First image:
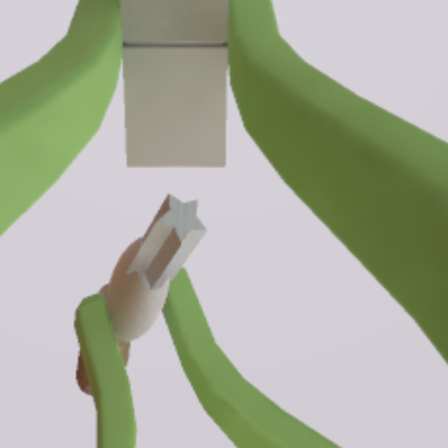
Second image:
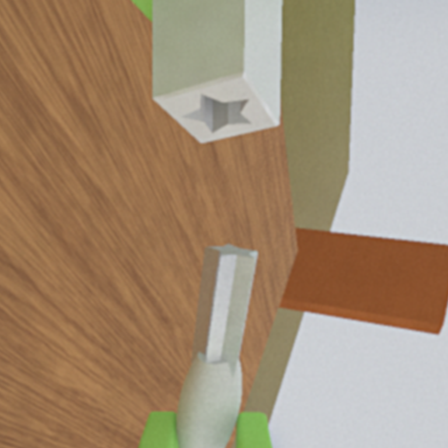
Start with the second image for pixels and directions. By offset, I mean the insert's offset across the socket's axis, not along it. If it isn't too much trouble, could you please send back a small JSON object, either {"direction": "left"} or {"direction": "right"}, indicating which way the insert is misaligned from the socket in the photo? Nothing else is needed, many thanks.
{"direction": "right"}
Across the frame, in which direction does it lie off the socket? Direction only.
right
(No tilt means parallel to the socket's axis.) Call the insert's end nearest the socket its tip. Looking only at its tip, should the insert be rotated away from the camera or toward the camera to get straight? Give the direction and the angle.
Away from the camera, 26°
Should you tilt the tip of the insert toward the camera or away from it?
away
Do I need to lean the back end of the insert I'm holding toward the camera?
Yes.
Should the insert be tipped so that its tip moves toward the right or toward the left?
Its tip should move toward the left.
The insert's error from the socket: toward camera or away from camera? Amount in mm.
Away from camera, 4 mm.
